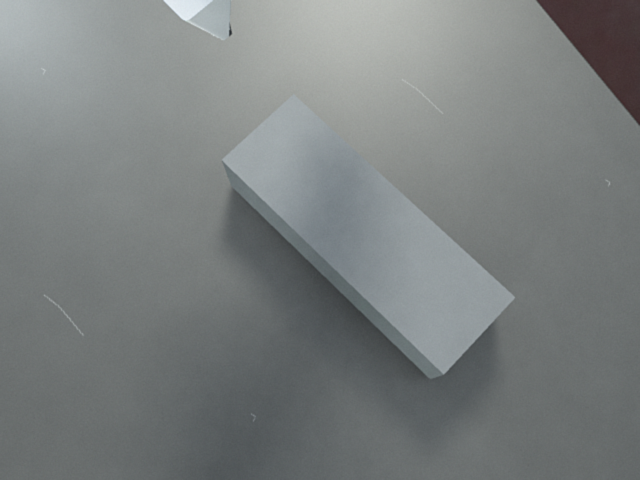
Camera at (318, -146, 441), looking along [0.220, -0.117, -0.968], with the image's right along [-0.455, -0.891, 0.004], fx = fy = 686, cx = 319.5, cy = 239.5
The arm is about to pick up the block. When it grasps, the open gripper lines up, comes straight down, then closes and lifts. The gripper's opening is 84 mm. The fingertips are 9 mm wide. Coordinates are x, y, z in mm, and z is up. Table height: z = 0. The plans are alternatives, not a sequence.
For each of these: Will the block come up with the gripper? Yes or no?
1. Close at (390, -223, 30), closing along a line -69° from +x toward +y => Yes
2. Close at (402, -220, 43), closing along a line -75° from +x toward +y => Yes
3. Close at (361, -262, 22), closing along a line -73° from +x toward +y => No
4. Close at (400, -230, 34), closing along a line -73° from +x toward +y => Yes
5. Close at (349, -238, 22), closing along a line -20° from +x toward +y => No
